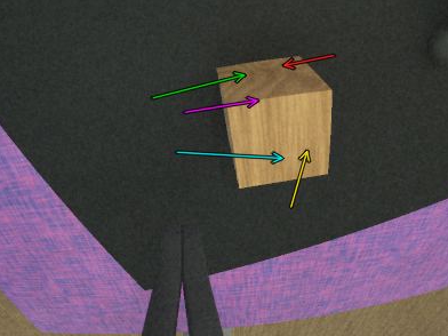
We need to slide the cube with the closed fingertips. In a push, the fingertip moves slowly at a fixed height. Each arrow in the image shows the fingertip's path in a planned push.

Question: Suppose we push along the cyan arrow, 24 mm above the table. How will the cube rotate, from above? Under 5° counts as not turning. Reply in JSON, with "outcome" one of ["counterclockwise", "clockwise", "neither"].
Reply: {"outcome": "counterclockwise"}
